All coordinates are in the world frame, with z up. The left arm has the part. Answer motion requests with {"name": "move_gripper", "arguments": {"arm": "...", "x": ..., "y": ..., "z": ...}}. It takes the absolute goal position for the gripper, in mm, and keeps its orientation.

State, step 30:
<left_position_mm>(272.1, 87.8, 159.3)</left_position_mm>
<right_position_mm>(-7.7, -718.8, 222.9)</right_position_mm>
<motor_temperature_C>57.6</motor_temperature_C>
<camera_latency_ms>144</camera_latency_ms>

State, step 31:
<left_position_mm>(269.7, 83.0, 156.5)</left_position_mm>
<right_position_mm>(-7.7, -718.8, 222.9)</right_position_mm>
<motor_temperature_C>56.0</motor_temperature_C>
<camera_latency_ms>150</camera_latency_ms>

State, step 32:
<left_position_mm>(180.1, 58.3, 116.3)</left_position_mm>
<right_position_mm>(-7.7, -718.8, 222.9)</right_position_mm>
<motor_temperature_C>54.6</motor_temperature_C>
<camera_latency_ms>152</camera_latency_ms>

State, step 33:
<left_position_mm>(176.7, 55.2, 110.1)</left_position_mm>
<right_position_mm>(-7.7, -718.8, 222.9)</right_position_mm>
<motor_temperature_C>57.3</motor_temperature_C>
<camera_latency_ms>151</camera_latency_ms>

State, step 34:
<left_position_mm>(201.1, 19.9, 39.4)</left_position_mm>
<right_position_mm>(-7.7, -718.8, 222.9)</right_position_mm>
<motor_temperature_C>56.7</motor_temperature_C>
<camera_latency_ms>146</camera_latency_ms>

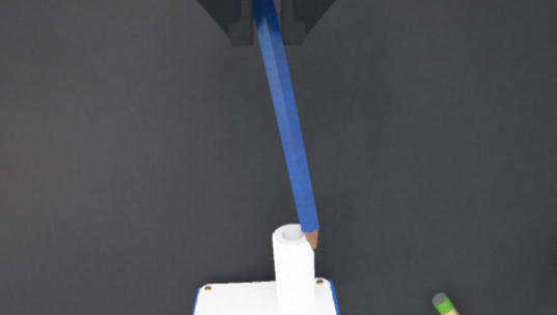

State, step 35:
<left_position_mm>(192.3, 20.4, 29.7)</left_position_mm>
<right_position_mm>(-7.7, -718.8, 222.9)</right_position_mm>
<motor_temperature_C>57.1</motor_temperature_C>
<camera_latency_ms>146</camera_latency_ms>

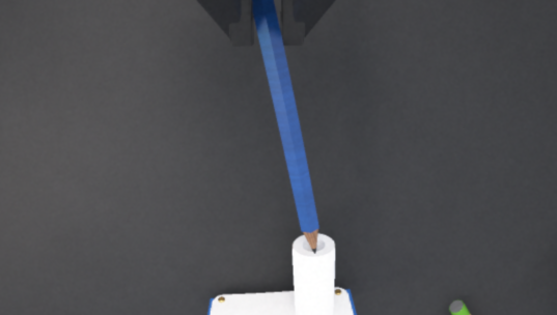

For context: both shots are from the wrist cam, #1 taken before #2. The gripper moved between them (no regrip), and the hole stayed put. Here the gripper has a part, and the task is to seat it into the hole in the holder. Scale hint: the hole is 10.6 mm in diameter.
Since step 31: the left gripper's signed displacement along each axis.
(-77.4, -62.6, -126.8)
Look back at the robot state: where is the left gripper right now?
(192.3, 20.4, 29.7)
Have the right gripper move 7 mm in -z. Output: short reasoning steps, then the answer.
Now at (-7.7, -718.8, 222.9)
Move by (0.0, 0.0, -7.0)
x: -7.7 + 0.0 = -7.7
y: -718.8 + 0.0 = -718.8
z: 222.9 - 7.0 = 215.9
So: {"name": "move_gripper", "arguments": {"arm": "right", "x": -7.7, "y": -718.8, "z": 215.9}}
